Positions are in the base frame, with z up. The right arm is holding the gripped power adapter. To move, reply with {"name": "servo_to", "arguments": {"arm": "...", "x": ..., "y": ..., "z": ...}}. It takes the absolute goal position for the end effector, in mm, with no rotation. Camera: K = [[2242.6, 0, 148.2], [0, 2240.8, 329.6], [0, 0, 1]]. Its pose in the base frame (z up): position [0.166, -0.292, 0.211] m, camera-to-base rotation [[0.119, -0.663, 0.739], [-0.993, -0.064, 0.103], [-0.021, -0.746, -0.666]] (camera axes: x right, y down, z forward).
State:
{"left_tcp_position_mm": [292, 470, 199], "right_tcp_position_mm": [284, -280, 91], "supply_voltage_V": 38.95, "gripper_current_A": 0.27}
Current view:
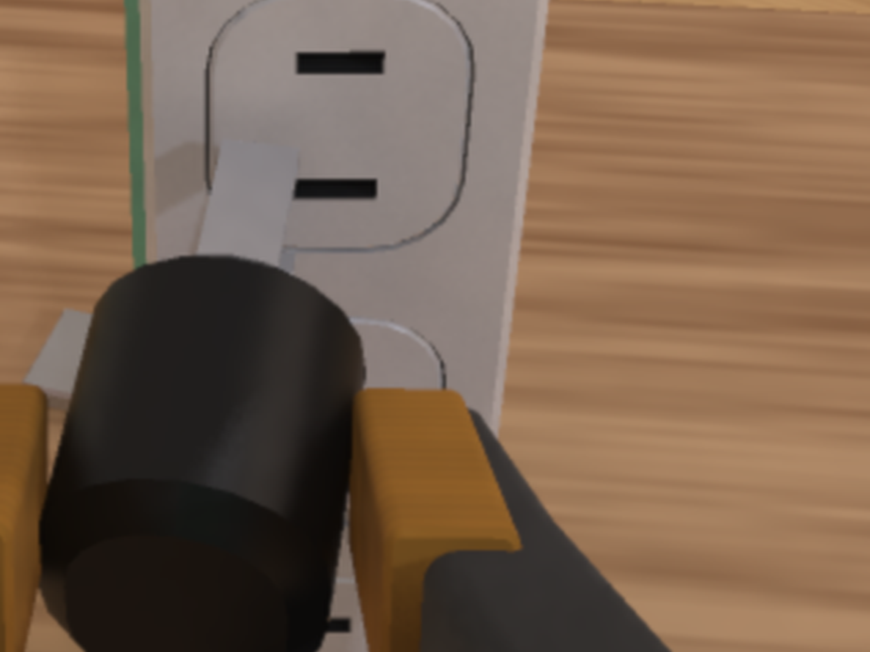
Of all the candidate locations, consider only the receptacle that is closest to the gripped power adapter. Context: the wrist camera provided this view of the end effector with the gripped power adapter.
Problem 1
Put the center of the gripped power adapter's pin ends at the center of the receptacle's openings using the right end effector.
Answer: {"name": "servo_to", "arguments": {"arm": "right", "x": 286, "y": -286, "z": 97}}
